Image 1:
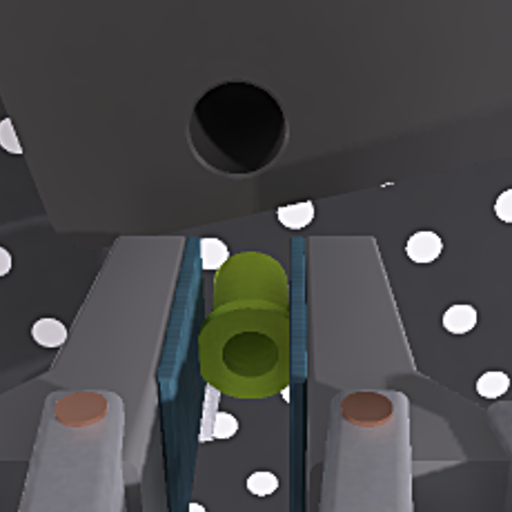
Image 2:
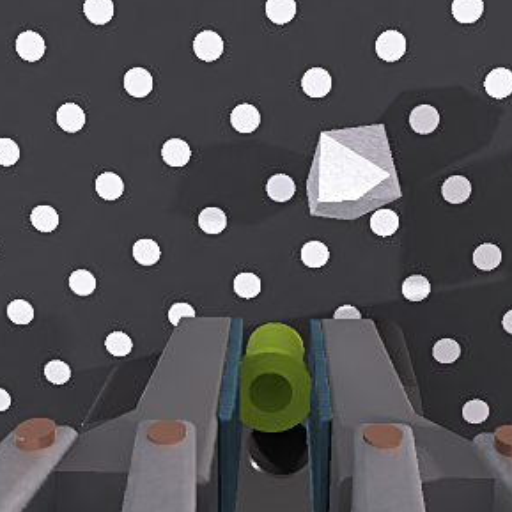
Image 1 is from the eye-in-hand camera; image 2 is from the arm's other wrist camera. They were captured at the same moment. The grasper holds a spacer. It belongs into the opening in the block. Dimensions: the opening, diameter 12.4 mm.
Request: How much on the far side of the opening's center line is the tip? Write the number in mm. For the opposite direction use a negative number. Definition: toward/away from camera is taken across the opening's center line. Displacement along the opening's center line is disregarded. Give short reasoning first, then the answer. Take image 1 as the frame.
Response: Image 1: tip at [250, 284], opening at [237, 130]
Image 2: tip at [275, 349], opening at [280, 448]
Let g be the gap along the axis, d the offset away from image 1's camera, and s the offset to the right in image 1
s ≈ 1.9 mm
In image 1 it looks 20.8 mm out along the axis: 0.34 g + 0.94 d - 0.02 s = 20.8
In image 2 it looks -16.9 mm out along the axis: 0.54 g - 0.84 d + 0.02 s = -16.9
Solving: g = 2.0 mm, d = 21.4 mm
Final answer: 21.4
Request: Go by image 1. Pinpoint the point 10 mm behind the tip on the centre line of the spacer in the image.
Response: [250, 323]
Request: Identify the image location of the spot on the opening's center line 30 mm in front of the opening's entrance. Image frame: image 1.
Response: [235, 231]
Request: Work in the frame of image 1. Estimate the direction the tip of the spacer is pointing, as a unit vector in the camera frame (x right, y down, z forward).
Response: [-0.04, -0.53, 0.85]
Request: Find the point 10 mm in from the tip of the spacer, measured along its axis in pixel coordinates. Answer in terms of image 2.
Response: [272, 373]
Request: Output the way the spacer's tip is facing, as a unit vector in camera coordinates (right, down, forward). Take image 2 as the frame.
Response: [0.05, -0.22, 0.97]
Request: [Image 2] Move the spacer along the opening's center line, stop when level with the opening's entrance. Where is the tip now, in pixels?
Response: [275, 344]
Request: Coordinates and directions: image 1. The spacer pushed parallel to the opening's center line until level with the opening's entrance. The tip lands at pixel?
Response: [250, 276]
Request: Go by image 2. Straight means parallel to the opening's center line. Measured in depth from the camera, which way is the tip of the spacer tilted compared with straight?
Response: Away from the camera
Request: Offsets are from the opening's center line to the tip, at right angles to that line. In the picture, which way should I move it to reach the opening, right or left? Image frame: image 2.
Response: right
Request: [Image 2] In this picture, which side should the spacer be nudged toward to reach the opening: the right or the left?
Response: It should be nudged toward the right.
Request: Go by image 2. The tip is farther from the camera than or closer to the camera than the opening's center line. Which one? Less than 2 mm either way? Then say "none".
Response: closer
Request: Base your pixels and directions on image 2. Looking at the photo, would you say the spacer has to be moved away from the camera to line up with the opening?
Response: Yes
